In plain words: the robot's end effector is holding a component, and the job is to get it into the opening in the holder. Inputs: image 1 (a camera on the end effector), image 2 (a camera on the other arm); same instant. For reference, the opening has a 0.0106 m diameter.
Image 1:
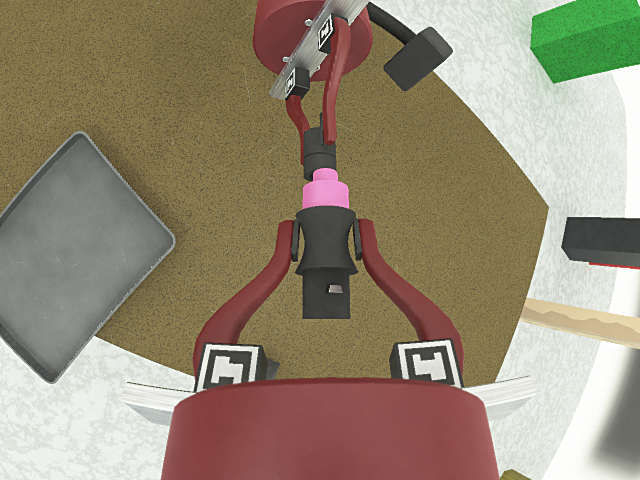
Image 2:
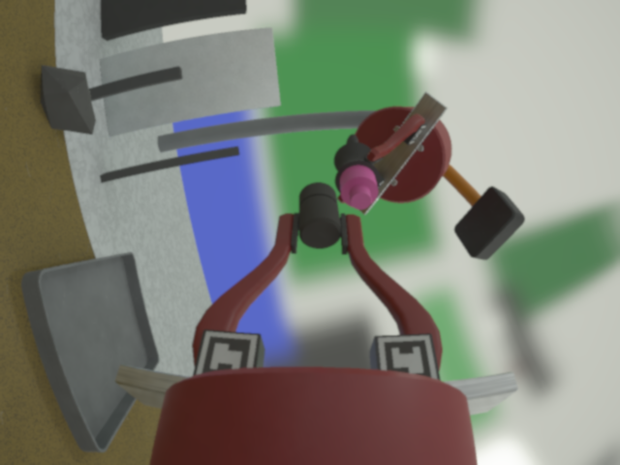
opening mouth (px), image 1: (320, 176)
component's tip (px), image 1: (325, 173)
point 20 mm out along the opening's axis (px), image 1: (320, 216)
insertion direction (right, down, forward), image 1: [-0.01, -0.98, 0.21]
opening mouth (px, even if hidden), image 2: (317, 197)
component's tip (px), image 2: (361, 201)
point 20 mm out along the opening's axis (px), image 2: (315, 173)
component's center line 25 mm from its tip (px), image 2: (356, 174)
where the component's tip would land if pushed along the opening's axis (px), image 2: (363, 211)
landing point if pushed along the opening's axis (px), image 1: (324, 156)
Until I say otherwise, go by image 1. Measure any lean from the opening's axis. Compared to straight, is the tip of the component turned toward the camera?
No
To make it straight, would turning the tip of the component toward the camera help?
Yes
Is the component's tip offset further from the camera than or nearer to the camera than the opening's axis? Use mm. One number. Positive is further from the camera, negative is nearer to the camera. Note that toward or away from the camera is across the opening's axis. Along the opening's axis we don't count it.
-22.4
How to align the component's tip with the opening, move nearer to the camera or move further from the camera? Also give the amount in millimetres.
22.4 mm further
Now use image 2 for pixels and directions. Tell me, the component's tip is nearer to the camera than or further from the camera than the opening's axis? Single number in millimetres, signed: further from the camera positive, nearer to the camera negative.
12.0
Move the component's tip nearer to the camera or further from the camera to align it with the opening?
nearer
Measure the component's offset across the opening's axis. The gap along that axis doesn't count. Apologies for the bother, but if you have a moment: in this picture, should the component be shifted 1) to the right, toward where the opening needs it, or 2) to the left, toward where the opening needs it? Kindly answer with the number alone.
2
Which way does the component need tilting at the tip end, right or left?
Right
